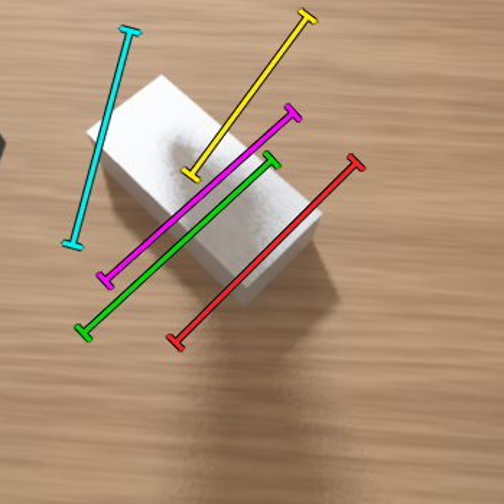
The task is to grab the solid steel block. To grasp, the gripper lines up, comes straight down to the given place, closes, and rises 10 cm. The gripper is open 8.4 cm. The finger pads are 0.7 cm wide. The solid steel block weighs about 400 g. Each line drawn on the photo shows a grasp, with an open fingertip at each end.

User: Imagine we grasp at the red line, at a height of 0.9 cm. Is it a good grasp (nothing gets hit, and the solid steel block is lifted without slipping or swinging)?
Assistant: Yes.
